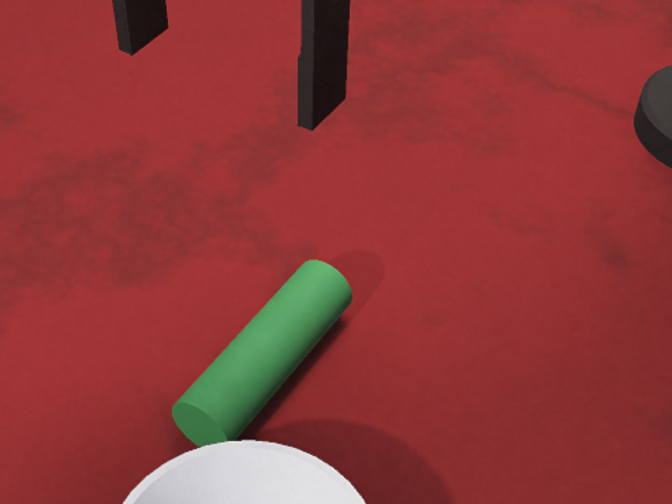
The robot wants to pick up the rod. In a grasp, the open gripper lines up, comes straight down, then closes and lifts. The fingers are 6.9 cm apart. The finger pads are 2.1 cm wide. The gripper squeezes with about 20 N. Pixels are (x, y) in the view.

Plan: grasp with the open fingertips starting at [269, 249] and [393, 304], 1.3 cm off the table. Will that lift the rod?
Yes
